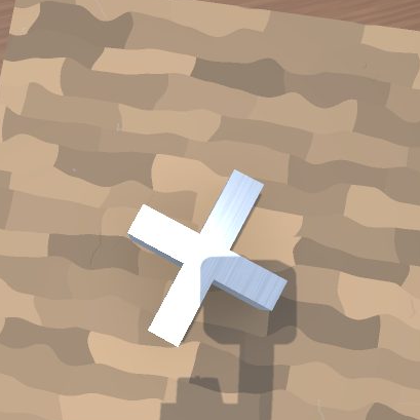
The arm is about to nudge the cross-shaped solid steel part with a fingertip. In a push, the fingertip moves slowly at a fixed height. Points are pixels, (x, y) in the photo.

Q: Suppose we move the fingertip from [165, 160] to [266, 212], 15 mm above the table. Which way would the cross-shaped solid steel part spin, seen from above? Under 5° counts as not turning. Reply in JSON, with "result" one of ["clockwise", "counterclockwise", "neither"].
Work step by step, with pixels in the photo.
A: In the photo, it goes mostly right.
The center of mass is at [203, 259].
The push's line passes above the center of mass.
Pushing right, above the center of mass, turns it clockwise.
Answer: {"result": "clockwise"}
